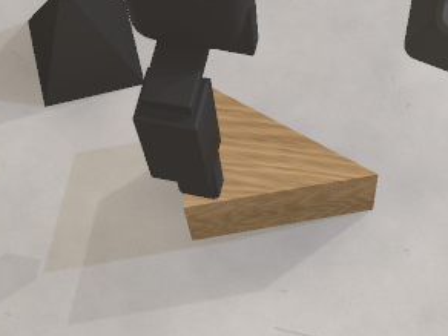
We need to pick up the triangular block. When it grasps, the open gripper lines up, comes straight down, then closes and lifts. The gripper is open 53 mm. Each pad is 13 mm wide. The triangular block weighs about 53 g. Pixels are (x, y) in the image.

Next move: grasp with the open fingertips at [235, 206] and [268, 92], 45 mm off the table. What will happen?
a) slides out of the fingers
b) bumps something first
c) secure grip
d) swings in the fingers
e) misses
e
